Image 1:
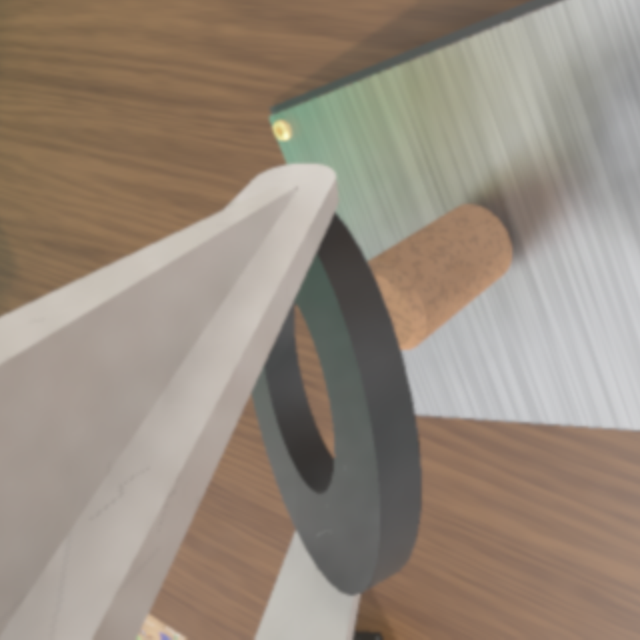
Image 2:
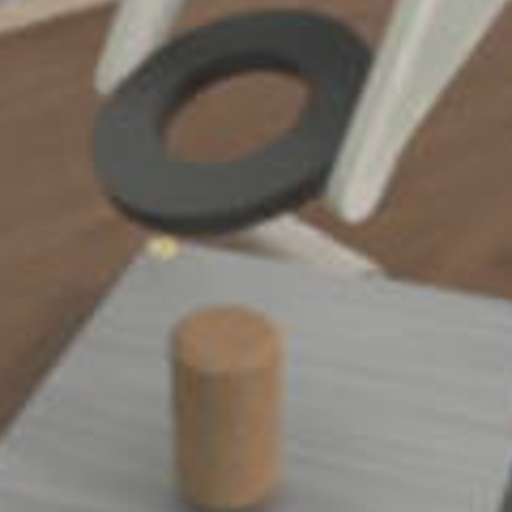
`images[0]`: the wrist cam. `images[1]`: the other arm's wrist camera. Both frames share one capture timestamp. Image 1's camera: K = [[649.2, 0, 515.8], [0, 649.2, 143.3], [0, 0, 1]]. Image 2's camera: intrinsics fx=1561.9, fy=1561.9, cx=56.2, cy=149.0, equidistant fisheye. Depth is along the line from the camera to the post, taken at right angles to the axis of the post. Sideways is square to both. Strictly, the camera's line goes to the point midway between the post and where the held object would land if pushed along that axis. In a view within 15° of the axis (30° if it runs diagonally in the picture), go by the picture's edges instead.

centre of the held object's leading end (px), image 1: [330, 373]
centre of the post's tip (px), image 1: [381, 310]
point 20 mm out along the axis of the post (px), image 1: [306, 363]
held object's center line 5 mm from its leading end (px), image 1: [297, 385]
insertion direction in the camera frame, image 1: [0.53, -0.29, 0.80]
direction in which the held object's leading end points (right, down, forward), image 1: [0.79, -0.13, 0.60]
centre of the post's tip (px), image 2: [225, 330]
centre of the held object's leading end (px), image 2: [239, 127]
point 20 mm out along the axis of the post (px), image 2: [223, 239]
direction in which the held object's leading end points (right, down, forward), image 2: [0.38, 0.71, 0.59]
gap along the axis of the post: 30 mm
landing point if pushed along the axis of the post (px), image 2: [240, 262]
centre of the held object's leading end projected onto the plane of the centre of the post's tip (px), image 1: [451, 282]
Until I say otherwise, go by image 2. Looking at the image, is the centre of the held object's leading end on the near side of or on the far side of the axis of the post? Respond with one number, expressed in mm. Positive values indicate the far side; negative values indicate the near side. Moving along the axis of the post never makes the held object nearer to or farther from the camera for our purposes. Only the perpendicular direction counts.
23
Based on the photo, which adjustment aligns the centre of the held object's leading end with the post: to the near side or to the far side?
near side
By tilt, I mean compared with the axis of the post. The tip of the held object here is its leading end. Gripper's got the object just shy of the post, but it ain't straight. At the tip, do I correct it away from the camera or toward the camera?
Toward
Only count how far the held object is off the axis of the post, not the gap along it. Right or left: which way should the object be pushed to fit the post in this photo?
It should be pushed to the left.
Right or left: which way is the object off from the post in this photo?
It's off to the right.
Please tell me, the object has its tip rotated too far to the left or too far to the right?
Too far to the right.
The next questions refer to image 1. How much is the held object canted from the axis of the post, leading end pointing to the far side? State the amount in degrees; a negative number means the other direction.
-12
